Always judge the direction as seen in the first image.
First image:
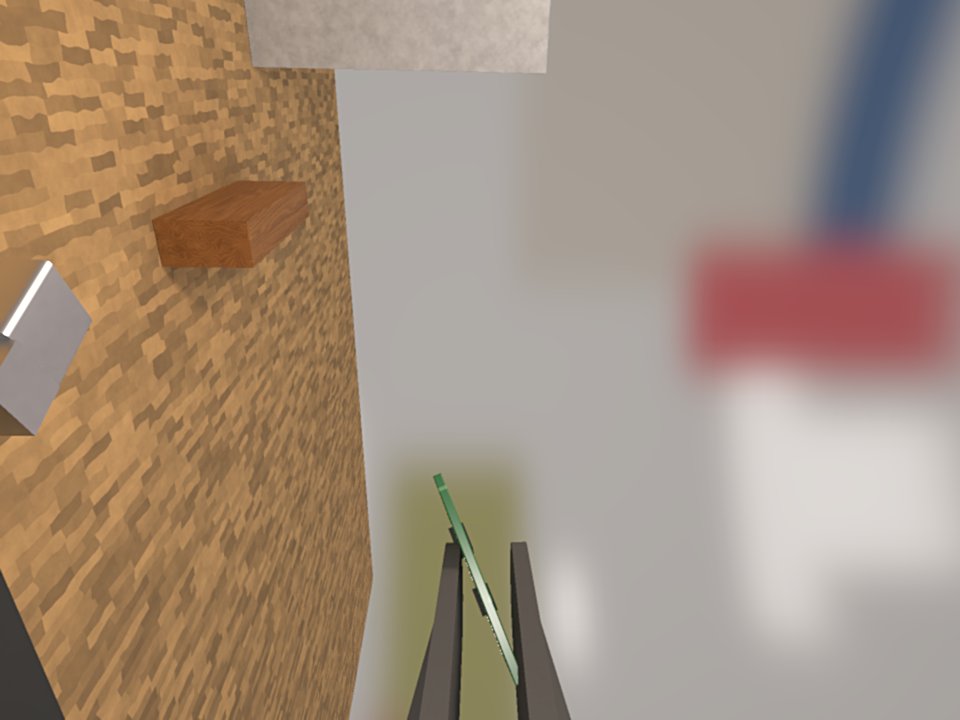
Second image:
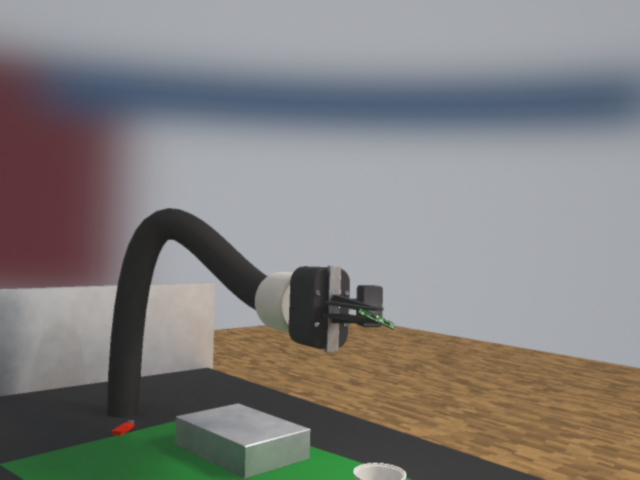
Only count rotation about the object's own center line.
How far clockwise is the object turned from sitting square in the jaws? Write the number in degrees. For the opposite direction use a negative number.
-22
